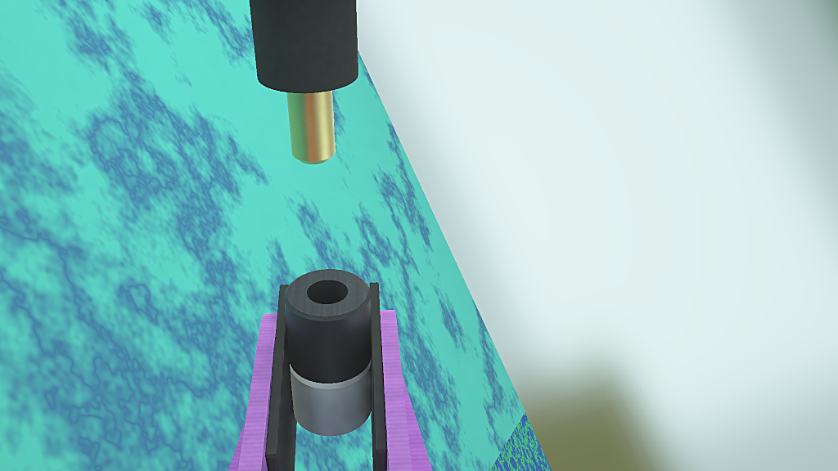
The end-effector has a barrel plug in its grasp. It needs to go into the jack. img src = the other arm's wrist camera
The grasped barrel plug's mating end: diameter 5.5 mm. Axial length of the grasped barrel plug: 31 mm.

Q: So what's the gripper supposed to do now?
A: Move the barrel plug 1 mm right and 1 mm to the far side. Then guide it straight in.
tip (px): [314, 157]
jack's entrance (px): [327, 292]
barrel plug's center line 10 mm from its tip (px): [308, 82]
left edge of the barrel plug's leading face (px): [298, 158]
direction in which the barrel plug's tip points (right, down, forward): [-0.01, 0.85, 0.53]
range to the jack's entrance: 11.0 cm
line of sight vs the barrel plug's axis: 64 degrees
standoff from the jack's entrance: 22 mm
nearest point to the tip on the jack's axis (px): [321, 152]
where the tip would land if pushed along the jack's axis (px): [321, 298]
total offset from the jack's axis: 2 mm
